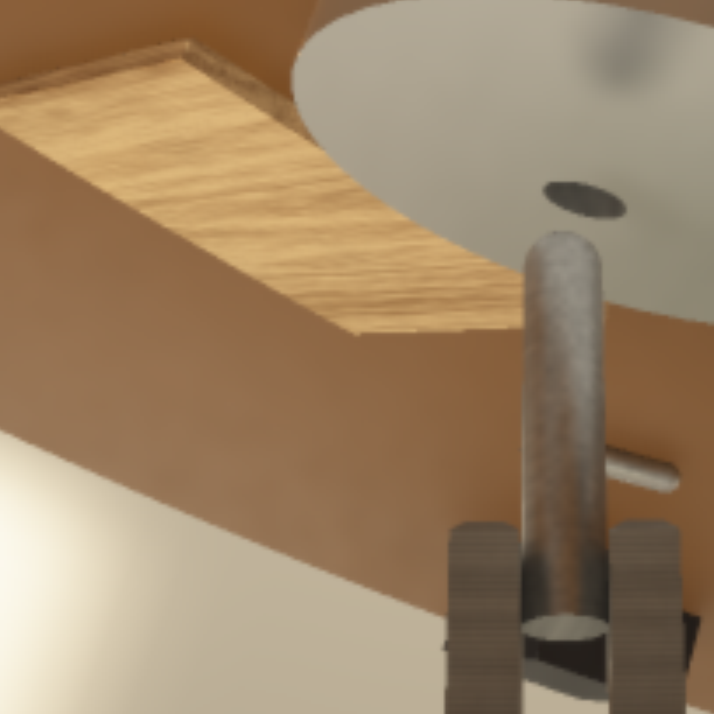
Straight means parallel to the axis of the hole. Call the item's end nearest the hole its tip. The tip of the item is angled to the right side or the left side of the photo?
It is angled to the left side.

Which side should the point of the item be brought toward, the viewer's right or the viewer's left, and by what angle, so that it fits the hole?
The viewer's right, 14°

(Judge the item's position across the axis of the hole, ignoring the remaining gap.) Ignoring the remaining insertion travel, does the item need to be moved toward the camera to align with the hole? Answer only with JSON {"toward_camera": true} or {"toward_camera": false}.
{"toward_camera": false}

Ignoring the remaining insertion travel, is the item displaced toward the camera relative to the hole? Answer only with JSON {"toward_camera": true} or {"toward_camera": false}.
{"toward_camera": true}

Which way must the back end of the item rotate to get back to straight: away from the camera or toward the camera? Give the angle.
Away from the camera, 11°

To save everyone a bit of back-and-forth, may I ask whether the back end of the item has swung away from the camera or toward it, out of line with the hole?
Toward
